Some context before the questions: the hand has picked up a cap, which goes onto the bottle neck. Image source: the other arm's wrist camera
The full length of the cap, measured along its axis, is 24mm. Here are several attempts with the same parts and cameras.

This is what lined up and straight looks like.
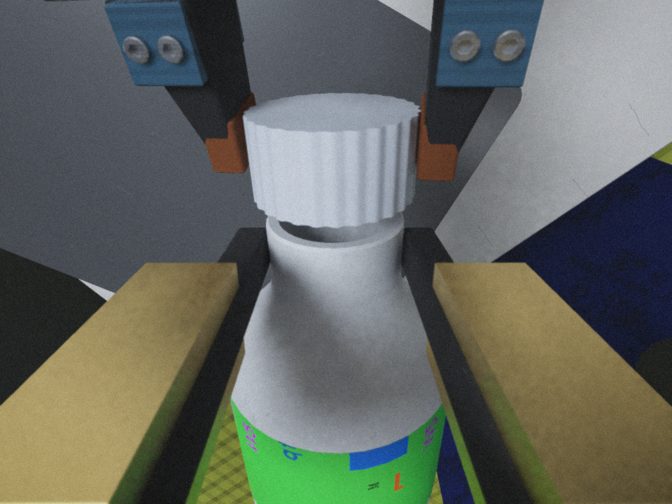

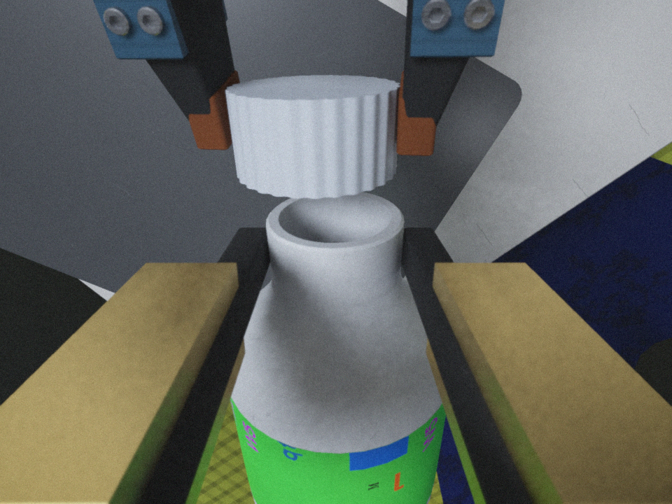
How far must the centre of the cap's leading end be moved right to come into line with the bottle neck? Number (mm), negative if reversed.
5

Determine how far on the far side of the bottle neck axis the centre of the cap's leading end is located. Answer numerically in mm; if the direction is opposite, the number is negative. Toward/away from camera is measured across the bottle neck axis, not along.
5
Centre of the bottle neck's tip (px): (334, 215)
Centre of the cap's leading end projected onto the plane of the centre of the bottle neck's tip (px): (319, 209)

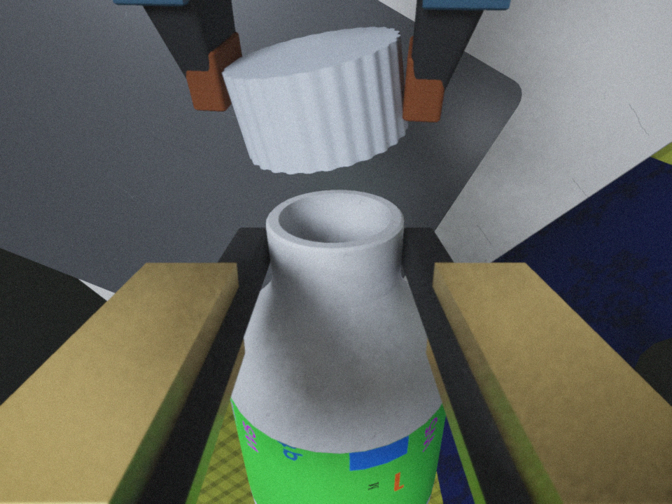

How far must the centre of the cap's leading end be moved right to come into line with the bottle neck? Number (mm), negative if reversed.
1

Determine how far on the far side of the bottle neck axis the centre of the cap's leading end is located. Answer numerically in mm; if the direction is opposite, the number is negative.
8
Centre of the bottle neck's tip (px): (334, 215)
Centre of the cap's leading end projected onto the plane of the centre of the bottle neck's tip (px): (329, 205)

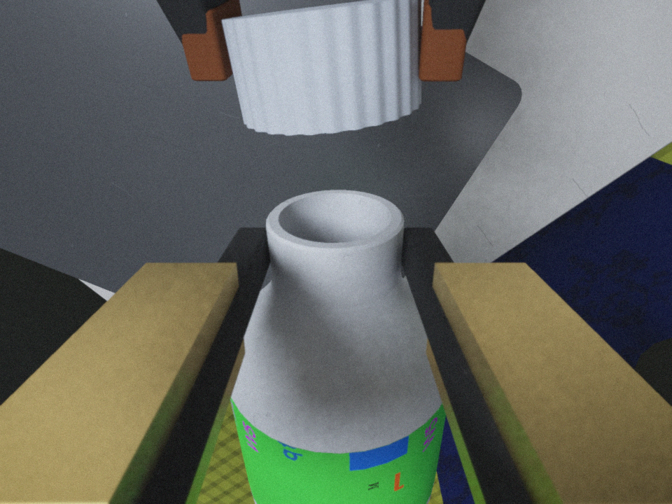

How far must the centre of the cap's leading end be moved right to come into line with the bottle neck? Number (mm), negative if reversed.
0

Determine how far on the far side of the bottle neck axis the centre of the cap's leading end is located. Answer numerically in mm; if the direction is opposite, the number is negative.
0
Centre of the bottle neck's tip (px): (334, 215)
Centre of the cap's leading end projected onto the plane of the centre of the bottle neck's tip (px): (334, 215)

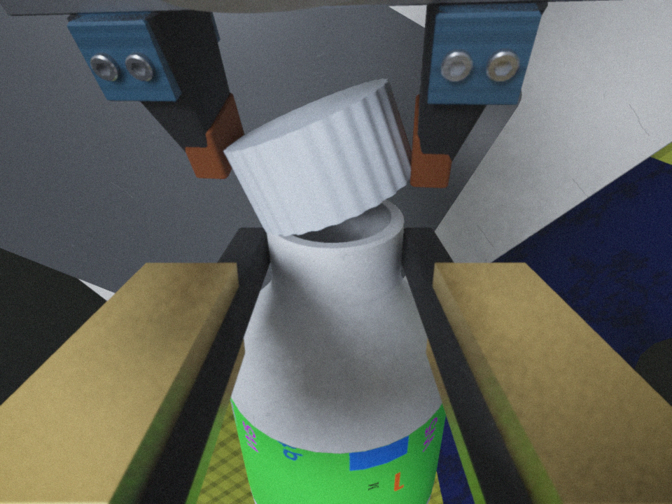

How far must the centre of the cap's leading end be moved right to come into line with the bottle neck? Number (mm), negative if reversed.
-1

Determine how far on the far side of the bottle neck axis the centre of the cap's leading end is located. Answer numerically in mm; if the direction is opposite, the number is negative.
-3
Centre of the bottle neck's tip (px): (334, 215)
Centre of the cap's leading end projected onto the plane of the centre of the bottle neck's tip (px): (337, 219)

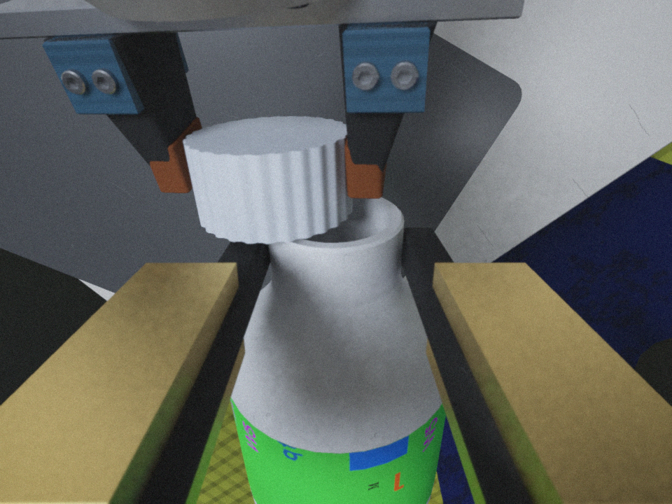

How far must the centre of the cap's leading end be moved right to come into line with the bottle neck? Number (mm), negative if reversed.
18

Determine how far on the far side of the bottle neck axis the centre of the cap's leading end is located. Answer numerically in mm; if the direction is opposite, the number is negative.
5
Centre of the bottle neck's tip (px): (334, 215)
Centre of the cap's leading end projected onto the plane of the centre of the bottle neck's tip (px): (277, 211)

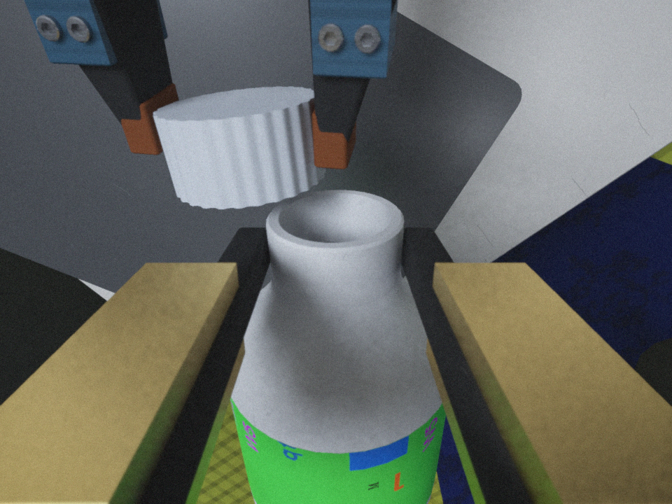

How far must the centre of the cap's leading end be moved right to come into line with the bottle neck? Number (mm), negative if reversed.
25

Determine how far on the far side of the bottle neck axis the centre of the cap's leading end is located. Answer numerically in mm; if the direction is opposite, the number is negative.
14
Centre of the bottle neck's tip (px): (334, 215)
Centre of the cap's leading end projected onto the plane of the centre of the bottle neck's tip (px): (255, 202)

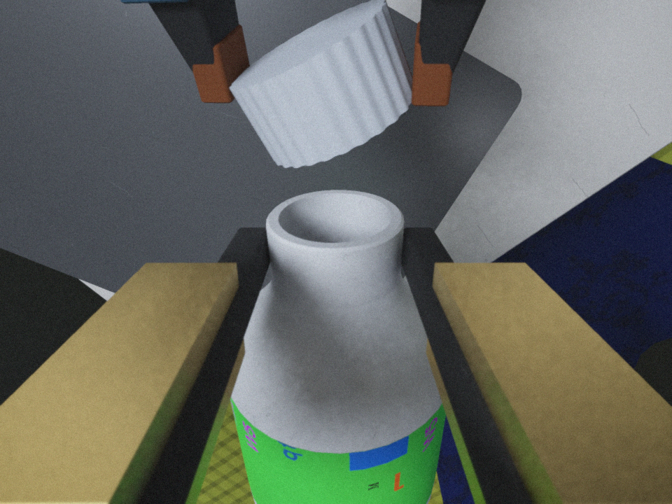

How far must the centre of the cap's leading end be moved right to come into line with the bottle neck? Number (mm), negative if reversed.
-3

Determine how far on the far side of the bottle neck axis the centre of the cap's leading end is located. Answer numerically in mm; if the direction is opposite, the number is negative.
12
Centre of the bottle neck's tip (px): (334, 215)
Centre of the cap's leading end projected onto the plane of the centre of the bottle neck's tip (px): (342, 199)
